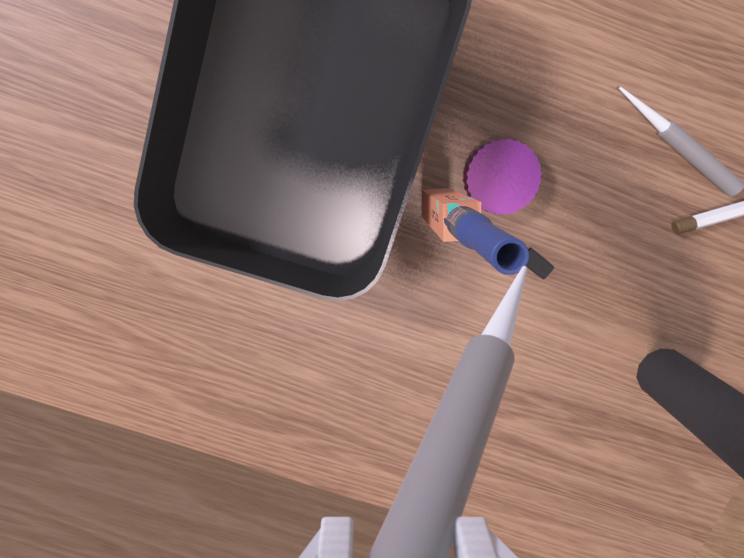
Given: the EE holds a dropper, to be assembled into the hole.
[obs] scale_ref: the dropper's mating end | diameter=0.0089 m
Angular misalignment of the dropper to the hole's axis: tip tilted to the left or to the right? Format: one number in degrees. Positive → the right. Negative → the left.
25
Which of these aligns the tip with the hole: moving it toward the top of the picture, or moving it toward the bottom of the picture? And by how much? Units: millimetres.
0.0 mm
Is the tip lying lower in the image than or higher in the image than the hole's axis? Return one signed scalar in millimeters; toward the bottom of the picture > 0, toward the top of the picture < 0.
0.0
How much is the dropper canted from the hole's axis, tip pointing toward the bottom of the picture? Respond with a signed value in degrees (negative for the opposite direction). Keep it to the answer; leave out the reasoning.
-19
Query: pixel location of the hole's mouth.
x=510, y=256
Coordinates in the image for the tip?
x=524, y=268
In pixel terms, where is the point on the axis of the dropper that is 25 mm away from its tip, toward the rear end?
x=507, y=310
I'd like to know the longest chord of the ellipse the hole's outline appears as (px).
29
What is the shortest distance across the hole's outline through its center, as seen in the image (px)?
27
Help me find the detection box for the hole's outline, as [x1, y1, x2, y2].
[496, 243, 524, 270]
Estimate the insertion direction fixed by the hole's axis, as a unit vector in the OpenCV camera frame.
[0.00, -0.23, 0.97]
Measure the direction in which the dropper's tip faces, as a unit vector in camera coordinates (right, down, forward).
[0.43, -0.51, 0.75]
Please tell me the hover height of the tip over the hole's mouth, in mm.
20.1
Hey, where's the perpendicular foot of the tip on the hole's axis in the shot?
x=526, y=268
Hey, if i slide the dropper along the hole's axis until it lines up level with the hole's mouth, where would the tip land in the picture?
x=508, y=256
